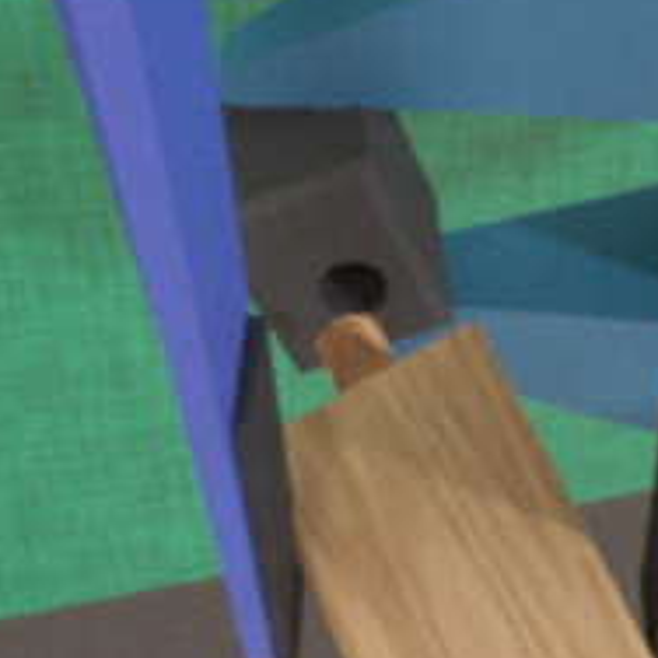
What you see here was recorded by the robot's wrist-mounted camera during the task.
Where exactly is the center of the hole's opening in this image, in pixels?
(353,289)
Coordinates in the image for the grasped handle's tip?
(347,337)
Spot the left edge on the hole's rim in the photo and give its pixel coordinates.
(317,292)
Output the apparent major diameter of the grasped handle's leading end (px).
64 px
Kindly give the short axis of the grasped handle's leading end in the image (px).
42 px
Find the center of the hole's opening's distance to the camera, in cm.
18.5 cm
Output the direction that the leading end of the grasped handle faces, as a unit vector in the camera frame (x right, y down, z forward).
[-0.39, -0.79, 0.46]
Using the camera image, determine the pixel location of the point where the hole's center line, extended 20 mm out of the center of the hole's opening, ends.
(363,409)
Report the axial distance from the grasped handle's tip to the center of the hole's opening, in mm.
9 mm
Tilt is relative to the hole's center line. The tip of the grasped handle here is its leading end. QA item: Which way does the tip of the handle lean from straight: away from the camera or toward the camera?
The tip leans 4° toward the camera.
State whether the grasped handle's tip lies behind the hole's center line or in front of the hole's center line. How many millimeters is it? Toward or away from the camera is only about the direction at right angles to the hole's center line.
In front, 1 mm
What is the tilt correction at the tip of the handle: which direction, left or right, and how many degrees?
Right, 17°
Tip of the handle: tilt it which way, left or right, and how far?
17° to the right
